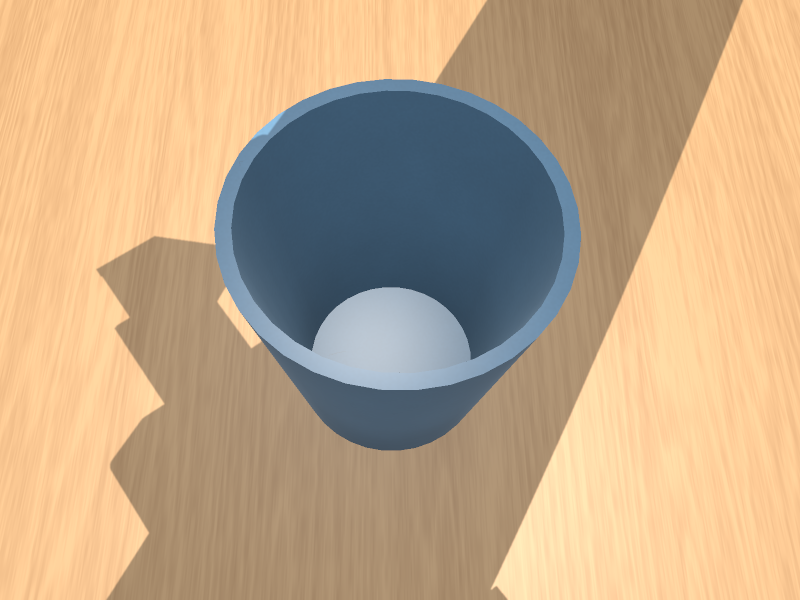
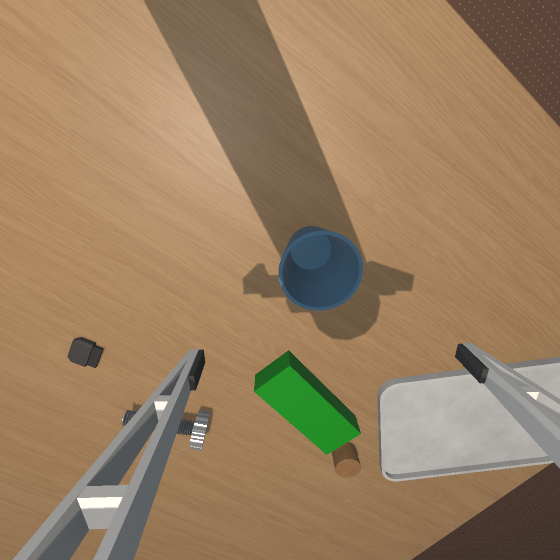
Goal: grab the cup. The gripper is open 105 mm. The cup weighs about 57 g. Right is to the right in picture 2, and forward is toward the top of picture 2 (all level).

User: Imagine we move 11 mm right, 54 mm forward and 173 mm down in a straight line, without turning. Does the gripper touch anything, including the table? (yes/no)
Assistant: no
